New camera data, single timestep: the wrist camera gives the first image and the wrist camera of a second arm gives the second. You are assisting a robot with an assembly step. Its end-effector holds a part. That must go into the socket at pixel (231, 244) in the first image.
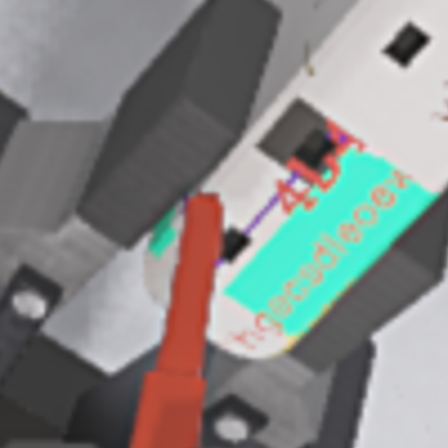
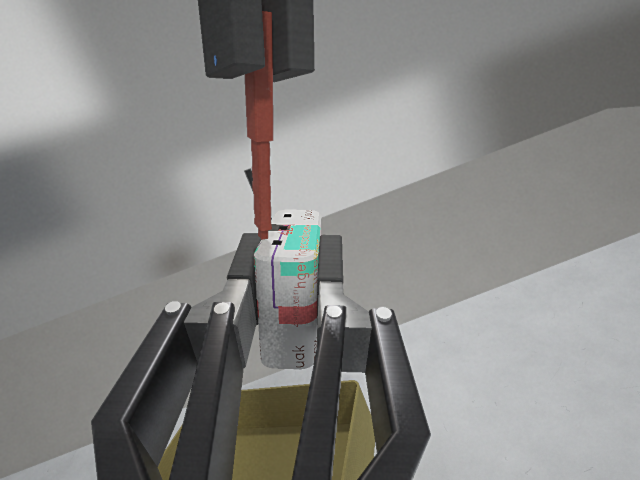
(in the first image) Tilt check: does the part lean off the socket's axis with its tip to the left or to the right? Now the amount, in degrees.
0 degrees

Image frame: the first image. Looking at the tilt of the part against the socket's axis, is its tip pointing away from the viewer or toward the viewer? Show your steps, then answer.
Tip at [207, 205]
30 mm back along its center line: [179, 367]
If it were straight, that would be at [183, 350]
The difference has a component of 17.7 px away from the viewer
At about 7.51 px/mm, that's 17.7 / 7.51 = 2.4 mm
Its back end leans asin(2.4 / 30) = 5° that way, so its tip points toward the viewer
Answer: Toward

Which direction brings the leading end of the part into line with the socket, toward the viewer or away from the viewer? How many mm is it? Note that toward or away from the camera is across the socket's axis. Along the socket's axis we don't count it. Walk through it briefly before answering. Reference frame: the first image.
The first image: tip at [207, 205], socket at [231, 244]
The second image: tip at [263, 237], socket at [277, 242]
Let g be the gap along the axis, d the offset away from the first image's camera, and s the offset to the right in the first image
s ≈ -3.6 mm
In the first image it looks -4.3 mm out along the axis: 0.53 g + 0.85 d + 0.01 s = -4.3
In the second image it looks 2.2 mm out along the axis: 0.93 g - 0.35 d + 0.12 s = 2.2
Solving: g = 0.8 mm, d = -5.5 mm
Answer: Away, 5.5 mm
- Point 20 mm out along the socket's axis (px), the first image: [218, 338]
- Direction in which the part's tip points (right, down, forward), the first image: [0.07, -0.71, 0.70]
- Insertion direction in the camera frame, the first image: [0.05, -0.66, 0.75]
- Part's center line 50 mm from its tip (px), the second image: [258, 96]
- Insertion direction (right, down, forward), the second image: [-0.01, 0.93, 0.37]
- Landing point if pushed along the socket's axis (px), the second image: [263, 239]
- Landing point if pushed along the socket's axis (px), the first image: [207, 202]
